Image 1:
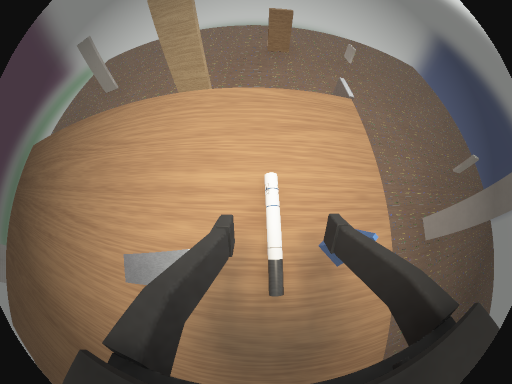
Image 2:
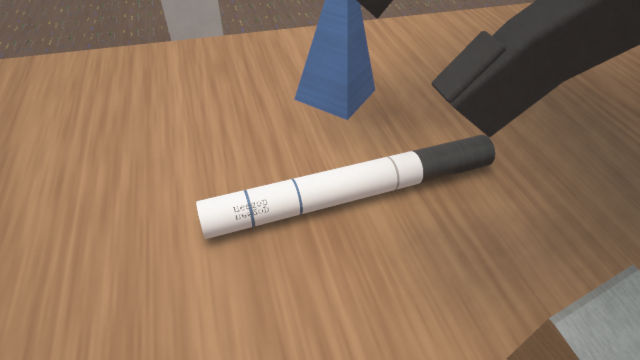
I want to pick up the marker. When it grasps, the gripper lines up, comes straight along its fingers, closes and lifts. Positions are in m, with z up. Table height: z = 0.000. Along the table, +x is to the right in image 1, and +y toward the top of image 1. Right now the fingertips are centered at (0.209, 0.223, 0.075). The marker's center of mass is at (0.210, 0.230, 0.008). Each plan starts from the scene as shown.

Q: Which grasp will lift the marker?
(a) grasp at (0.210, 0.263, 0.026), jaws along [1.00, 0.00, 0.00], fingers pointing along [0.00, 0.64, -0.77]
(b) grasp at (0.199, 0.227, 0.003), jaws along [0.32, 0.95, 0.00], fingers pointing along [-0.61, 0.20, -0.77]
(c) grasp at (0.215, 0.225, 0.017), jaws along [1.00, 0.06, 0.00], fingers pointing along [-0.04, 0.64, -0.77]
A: (c)
